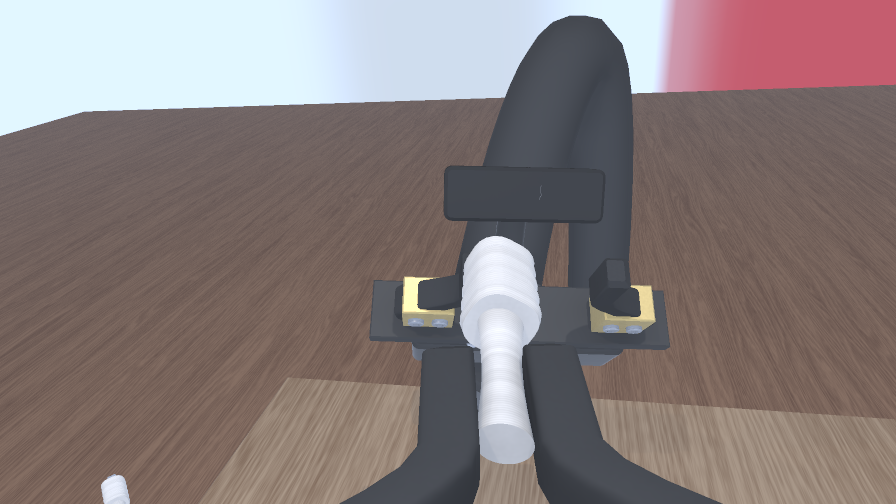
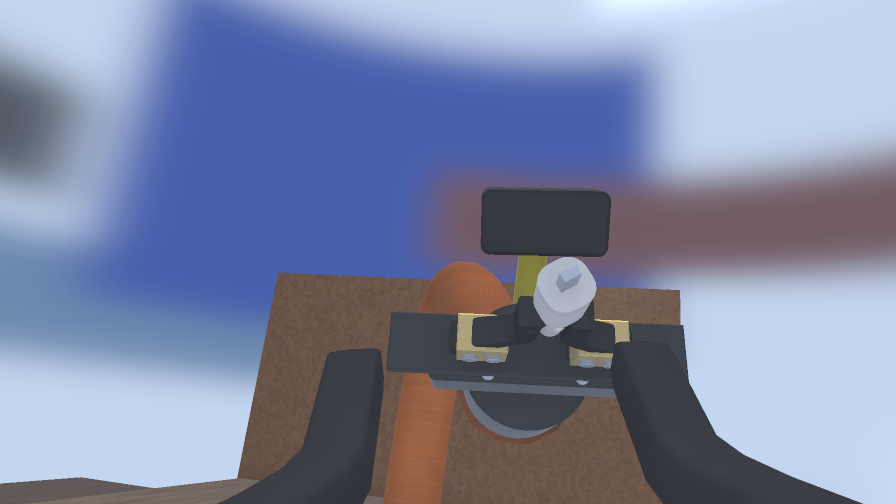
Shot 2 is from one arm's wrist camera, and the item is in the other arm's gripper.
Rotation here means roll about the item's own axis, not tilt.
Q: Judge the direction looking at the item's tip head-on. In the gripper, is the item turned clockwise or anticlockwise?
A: Anticlockwise

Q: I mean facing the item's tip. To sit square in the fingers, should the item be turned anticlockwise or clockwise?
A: Clockwise
